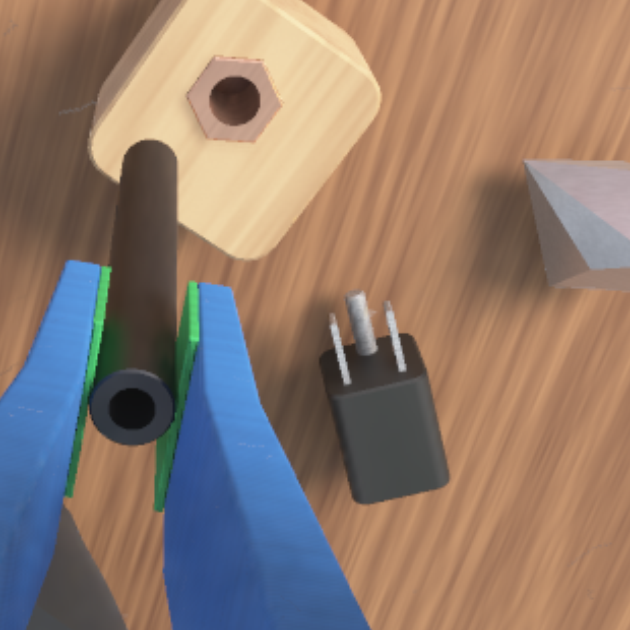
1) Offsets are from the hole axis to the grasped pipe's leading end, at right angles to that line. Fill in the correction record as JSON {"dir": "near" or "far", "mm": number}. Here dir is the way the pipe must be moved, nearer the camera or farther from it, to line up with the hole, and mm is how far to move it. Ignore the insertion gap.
{"dir": "near", "mm": 3}
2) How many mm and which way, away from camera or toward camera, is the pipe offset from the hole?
3 mm away from the camera.
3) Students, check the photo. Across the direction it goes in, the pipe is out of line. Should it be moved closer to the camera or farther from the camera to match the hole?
Closer
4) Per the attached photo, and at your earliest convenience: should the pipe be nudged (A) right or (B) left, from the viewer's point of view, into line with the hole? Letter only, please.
A
